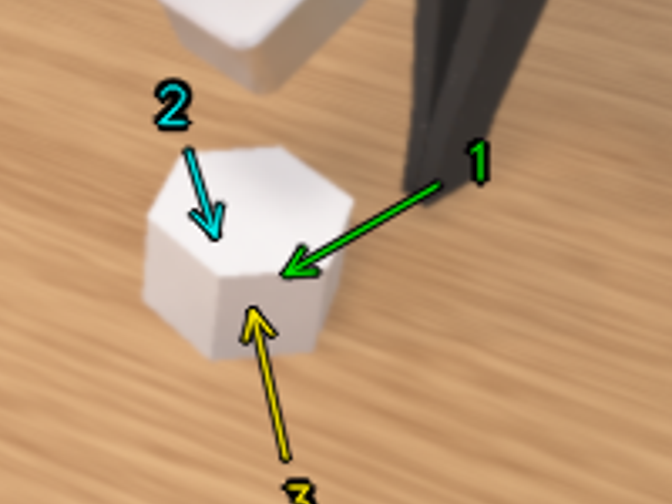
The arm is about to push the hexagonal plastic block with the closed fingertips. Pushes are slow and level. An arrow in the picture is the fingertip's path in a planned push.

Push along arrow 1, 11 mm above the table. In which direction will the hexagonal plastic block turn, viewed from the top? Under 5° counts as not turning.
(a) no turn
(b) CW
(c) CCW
b

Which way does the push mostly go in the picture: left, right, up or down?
left

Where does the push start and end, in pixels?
From (437, 185) to (286, 273)
